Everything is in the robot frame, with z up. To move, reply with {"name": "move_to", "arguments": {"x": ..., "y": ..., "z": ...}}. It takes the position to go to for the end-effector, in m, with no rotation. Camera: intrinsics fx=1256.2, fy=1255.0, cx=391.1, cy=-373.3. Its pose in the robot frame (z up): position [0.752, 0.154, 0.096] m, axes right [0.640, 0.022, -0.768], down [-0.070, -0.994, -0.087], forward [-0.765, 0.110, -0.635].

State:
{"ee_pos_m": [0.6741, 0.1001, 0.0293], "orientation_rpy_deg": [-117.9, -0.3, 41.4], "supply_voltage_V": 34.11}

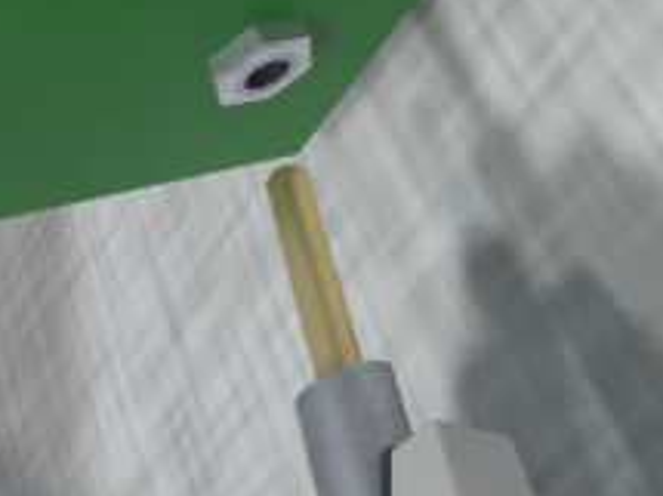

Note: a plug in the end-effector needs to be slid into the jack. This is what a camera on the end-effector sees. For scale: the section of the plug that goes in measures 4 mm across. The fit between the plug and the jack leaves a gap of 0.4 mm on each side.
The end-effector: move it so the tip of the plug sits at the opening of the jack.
{"name": "move_to", "arguments": {"x": 0.6673, "y": 0.1070, "z": 0.0268}}
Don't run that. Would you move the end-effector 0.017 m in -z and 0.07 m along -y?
{"name": "move_to", "arguments": {"x": 0.6741, "y": 0.0301, "z": 0.0123}}
